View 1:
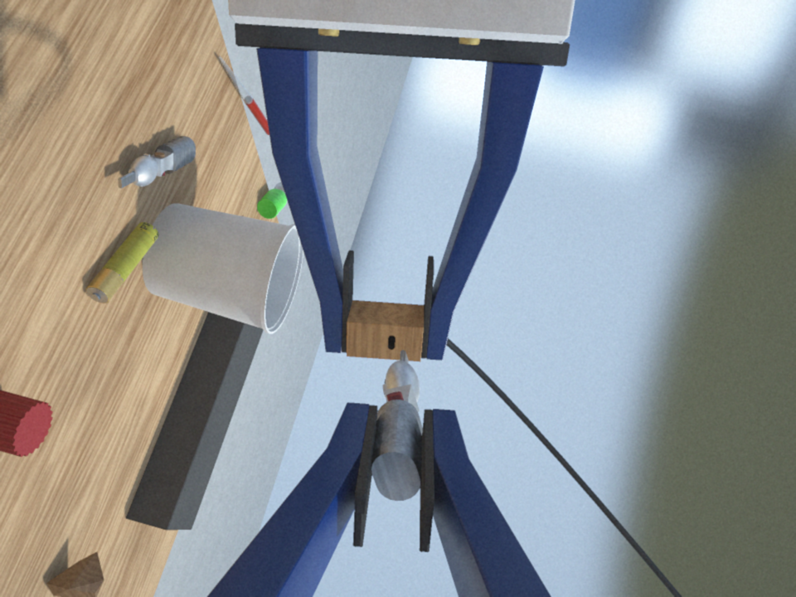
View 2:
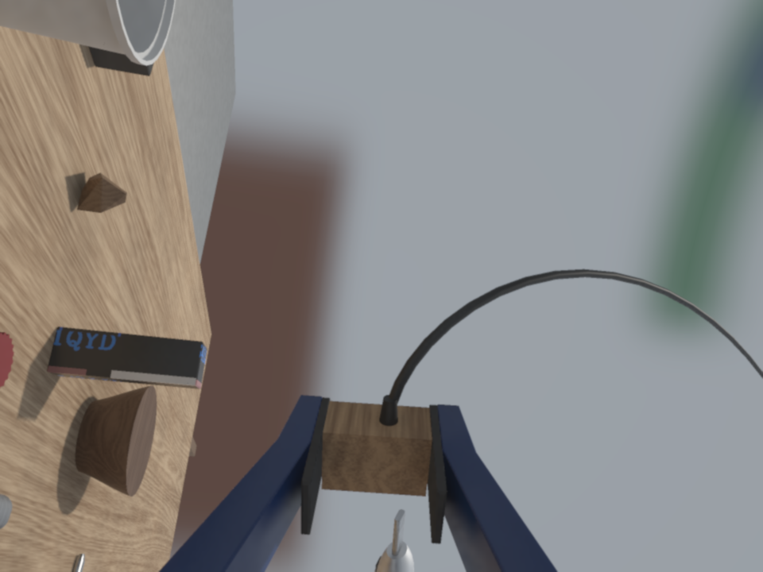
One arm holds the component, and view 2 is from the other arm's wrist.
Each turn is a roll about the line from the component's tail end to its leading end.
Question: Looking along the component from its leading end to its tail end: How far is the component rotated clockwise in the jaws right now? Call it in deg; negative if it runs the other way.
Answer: 19

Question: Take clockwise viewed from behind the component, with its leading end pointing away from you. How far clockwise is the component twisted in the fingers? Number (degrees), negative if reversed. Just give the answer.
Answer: -19

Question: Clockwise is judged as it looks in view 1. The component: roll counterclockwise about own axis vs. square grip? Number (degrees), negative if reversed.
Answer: 19

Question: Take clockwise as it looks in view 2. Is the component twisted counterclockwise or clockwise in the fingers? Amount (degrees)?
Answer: clockwise, 19°
